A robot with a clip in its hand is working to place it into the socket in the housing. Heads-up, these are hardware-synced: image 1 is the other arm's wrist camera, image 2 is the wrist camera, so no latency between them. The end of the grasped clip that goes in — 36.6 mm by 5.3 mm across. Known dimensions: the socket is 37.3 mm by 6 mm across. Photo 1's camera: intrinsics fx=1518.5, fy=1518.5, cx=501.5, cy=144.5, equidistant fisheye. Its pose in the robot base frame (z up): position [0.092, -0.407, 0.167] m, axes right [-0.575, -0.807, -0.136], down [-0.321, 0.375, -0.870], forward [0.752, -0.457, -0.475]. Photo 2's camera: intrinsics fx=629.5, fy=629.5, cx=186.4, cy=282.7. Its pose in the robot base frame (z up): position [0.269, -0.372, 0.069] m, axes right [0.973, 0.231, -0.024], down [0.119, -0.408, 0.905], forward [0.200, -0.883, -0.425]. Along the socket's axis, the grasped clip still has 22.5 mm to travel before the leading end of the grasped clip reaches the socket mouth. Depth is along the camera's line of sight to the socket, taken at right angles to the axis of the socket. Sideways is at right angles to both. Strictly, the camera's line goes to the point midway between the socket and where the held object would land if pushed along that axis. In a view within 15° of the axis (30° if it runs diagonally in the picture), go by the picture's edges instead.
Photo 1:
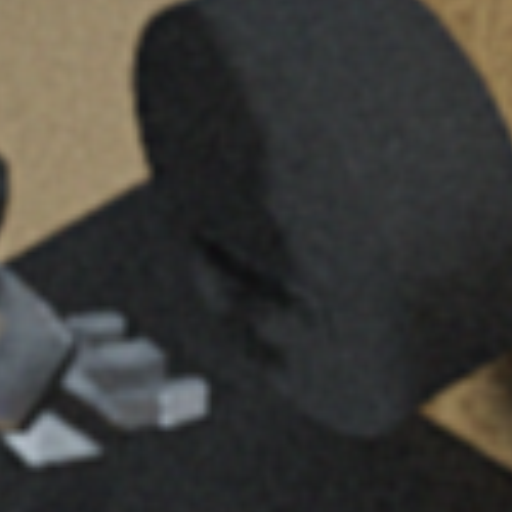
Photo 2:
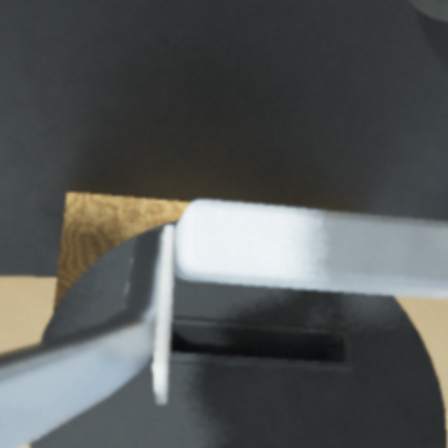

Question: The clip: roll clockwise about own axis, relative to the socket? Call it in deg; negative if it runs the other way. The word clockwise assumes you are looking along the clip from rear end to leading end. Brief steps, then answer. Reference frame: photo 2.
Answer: Across its leading end, its midline runs from [281, 287] to [282, 256]
Matched to the socket, that would run from [281, 287] to [282, 256]
So it's rolled about 0°
So: 0
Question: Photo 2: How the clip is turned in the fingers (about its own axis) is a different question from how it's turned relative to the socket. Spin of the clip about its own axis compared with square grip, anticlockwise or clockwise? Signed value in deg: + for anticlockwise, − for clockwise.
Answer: -3
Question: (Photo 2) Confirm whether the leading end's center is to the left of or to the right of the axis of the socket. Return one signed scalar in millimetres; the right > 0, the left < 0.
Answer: -2.5
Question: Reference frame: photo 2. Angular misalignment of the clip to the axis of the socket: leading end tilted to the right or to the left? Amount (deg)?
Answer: Left, 11 degrees
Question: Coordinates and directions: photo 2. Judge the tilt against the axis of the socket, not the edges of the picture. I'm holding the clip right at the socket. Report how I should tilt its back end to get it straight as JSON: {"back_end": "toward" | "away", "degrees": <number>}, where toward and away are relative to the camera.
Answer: {"back_end": "away", "degrees": 18}
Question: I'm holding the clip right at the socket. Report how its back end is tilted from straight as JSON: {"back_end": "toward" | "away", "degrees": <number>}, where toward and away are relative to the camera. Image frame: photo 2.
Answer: {"back_end": "toward", "degrees": 18}
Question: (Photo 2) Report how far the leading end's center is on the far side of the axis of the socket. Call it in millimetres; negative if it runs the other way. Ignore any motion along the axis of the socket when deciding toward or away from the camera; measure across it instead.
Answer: 4.3
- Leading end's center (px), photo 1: [156, 362]
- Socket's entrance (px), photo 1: [255, 280]
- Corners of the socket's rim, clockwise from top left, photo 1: [196, 232], [312, 303], [319, 332], [204, 259]
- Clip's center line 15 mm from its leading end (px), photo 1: [79, 375]
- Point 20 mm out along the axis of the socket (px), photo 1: [161, 332]
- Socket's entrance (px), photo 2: [254, 343]
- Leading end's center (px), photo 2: [282, 271]
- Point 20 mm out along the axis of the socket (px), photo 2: [279, 303]
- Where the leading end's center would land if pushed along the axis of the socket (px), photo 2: [253, 319]
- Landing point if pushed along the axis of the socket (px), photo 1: [260, 303]
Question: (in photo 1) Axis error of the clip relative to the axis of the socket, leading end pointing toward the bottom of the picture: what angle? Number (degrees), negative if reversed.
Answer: 17
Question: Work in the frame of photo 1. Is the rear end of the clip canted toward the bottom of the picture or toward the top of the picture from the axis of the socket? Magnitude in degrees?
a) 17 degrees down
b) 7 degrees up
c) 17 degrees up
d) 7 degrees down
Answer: c
